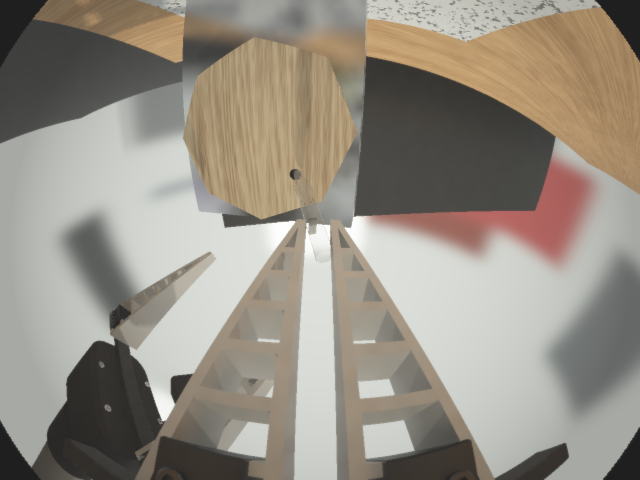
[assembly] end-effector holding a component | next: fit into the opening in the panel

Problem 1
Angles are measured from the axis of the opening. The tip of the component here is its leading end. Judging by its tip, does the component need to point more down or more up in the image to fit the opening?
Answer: down
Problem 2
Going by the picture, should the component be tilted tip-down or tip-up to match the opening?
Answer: tip-down
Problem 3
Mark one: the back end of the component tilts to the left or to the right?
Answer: right
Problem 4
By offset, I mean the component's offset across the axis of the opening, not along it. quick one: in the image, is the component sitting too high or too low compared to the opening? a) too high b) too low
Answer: a
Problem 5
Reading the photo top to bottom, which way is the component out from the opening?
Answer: Toward the top
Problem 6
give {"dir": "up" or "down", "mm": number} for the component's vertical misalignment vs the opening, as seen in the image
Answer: {"dir": "up", "mm": 1}
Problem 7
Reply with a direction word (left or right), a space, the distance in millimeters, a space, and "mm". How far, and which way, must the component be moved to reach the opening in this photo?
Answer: left 3 mm
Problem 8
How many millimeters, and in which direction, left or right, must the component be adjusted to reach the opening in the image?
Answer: 3 mm, left
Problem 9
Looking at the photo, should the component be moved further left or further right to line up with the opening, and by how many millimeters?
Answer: Further left, 3 mm
